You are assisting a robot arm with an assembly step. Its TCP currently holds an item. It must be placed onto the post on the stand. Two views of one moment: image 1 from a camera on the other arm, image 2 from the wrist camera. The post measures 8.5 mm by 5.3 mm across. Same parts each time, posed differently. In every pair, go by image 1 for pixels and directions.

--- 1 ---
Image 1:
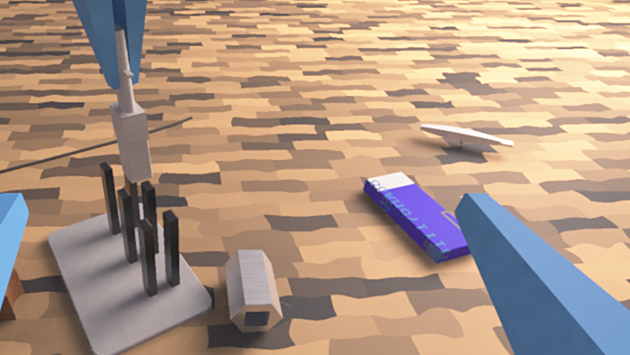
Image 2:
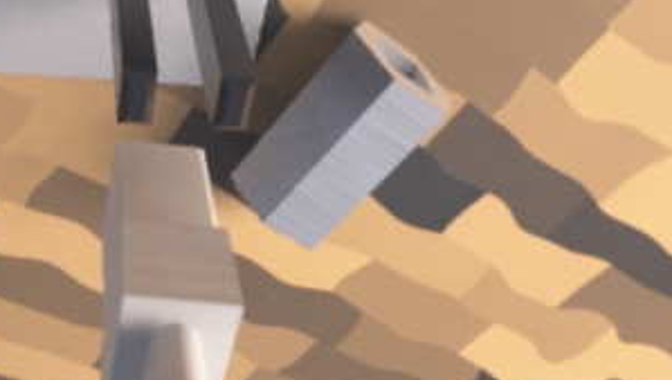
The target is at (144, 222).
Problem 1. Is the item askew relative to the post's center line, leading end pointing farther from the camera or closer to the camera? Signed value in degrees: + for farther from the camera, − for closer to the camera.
-4

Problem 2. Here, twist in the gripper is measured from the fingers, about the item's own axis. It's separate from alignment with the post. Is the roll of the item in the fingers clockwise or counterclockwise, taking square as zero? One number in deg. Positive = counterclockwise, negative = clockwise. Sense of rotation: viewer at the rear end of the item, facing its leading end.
-7

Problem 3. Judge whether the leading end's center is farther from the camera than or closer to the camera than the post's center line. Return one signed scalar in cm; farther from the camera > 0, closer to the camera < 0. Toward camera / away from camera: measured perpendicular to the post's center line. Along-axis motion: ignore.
+0.34

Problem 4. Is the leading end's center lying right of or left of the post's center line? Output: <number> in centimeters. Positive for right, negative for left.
-0.15
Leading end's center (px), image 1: (137, 173)

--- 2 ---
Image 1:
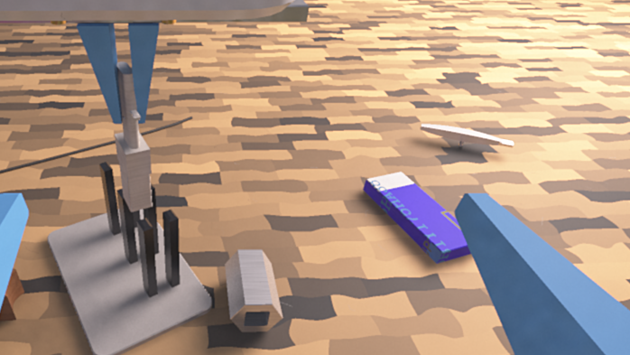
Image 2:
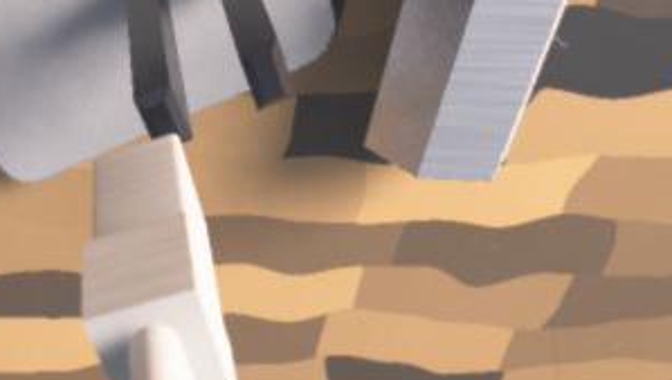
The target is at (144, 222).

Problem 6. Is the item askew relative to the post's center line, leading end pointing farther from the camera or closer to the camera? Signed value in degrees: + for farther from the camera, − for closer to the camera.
0

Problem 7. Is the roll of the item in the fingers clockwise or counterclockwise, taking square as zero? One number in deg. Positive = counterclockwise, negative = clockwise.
+20

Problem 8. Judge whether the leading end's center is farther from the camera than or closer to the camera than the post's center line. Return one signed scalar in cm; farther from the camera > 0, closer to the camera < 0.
-0.14

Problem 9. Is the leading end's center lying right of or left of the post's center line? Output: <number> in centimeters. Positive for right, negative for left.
-0.26
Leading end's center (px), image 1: (137, 201)

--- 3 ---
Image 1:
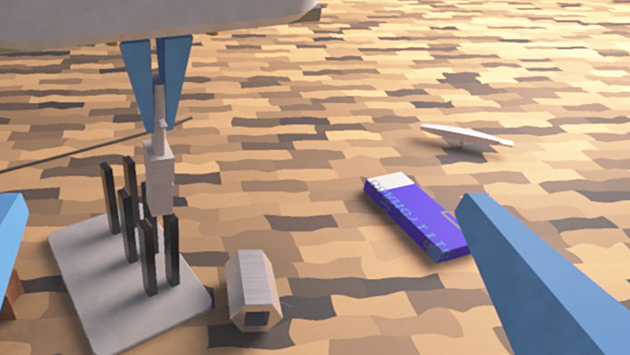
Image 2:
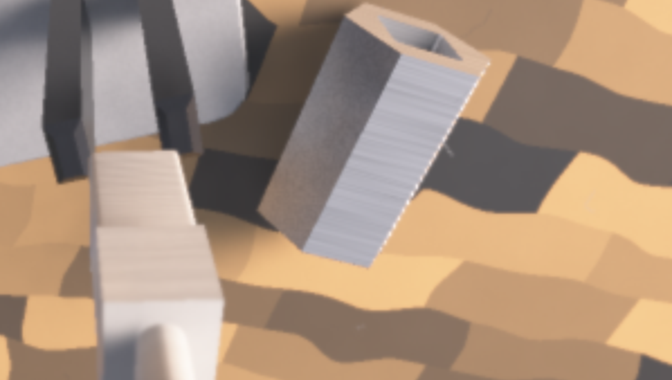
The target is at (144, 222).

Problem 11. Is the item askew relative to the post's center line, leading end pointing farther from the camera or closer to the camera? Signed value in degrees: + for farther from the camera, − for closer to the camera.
-1

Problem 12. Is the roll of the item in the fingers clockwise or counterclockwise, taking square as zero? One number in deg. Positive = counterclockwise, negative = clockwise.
0

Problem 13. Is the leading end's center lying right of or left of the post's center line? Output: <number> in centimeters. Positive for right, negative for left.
+0.79
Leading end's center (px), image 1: (159, 206)
